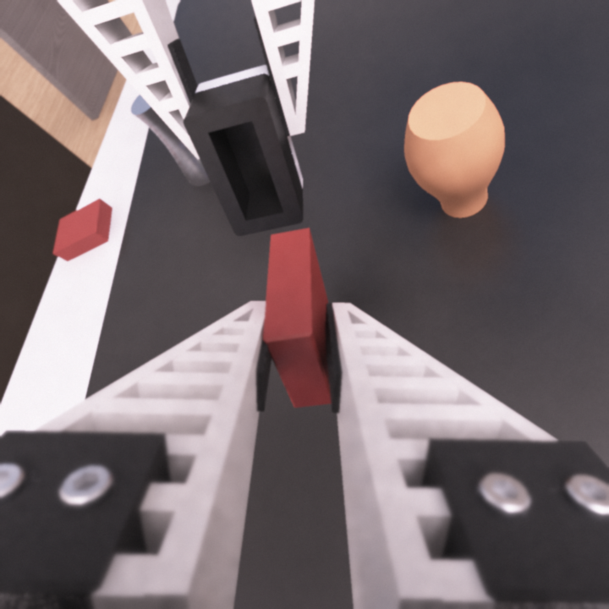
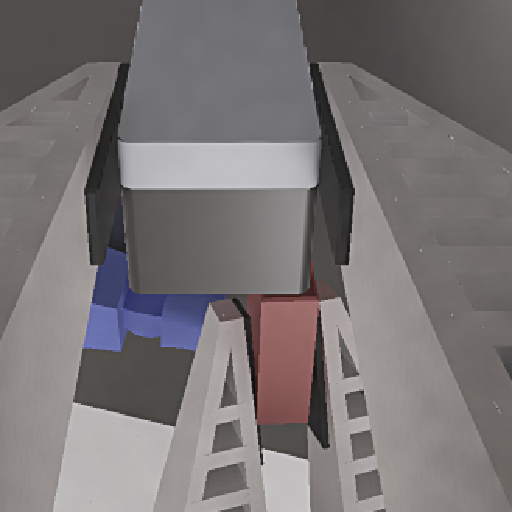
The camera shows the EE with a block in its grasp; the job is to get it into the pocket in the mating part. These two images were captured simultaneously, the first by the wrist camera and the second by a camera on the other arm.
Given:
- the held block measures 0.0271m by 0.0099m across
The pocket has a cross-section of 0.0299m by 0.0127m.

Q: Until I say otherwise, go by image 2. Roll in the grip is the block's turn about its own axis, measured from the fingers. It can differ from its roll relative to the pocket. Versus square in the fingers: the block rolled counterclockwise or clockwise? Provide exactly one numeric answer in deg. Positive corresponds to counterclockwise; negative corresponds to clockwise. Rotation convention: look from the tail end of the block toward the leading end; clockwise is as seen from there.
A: +13.4
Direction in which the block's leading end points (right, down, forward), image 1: [-0.01, -0.73, 0.69]
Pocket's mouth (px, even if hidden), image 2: [219, 191]
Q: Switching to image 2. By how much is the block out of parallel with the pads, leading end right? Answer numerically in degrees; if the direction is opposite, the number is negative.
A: -0.9
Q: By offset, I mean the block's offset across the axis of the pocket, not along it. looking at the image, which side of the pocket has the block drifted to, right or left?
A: right
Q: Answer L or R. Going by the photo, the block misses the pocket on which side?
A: R
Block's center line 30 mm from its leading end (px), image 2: [276, 352]
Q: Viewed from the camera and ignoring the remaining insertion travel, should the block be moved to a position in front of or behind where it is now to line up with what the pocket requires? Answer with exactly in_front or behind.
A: in_front
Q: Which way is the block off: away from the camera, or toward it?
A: away
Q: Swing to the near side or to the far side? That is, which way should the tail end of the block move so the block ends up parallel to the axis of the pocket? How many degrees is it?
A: Far side, 0.1°
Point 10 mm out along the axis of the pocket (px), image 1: [245, 194]
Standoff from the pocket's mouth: 26.5 mm
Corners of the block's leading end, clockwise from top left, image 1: [273, 234], [307, 228], [326, 299], [296, 303]
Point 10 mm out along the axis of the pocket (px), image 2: [219, 240]
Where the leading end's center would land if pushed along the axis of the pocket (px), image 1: [301, 213]
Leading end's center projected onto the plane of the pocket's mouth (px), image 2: [288, 127]
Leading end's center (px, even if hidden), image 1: [301, 269]
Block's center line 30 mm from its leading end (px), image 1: [302, 358]
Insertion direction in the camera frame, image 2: [0.00, -0.85, -0.52]
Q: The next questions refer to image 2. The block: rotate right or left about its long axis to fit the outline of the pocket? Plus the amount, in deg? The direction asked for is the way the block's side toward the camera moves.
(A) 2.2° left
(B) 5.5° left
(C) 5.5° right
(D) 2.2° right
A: A
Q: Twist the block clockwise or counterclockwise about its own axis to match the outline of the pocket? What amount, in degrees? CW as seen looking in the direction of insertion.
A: Counterclockwise, 2.2°
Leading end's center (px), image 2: [282, 243]
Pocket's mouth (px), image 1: [248, 175]
